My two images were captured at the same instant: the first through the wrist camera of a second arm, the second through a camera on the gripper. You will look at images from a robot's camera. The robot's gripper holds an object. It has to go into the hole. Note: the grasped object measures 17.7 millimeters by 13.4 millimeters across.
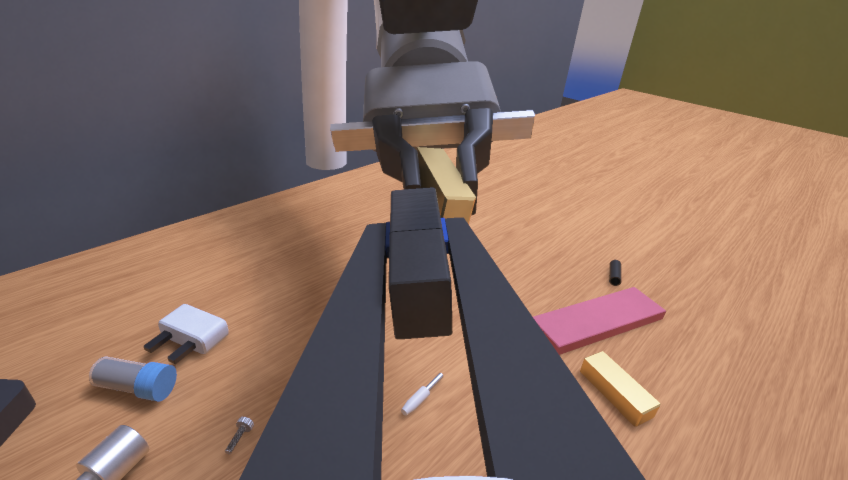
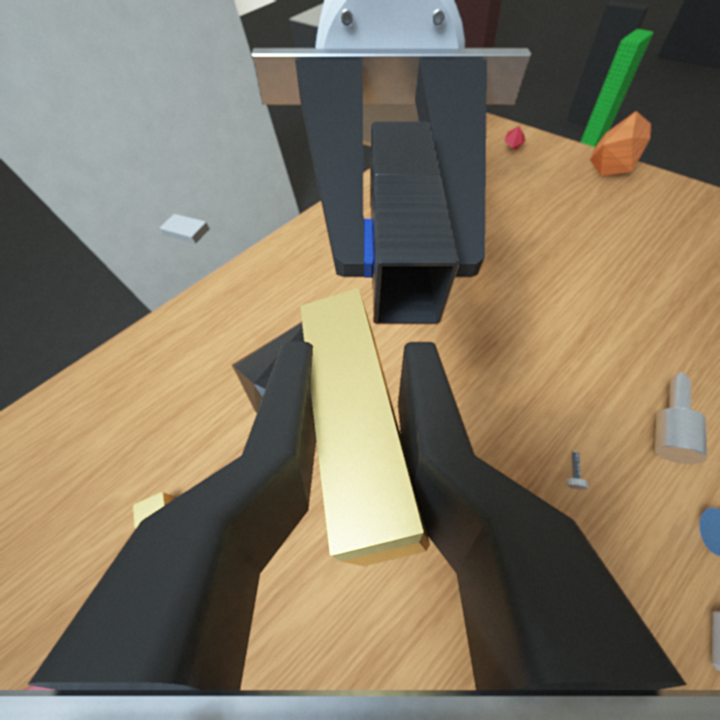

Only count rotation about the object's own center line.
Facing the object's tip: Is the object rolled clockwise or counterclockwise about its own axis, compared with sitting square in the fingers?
Clockwise
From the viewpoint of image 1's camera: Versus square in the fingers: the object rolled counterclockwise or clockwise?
Clockwise
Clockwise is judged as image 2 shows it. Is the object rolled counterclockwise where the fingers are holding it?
Yes
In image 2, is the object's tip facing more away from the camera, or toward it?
Away
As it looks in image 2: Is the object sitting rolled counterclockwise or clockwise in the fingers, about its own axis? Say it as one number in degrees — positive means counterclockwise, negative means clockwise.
13
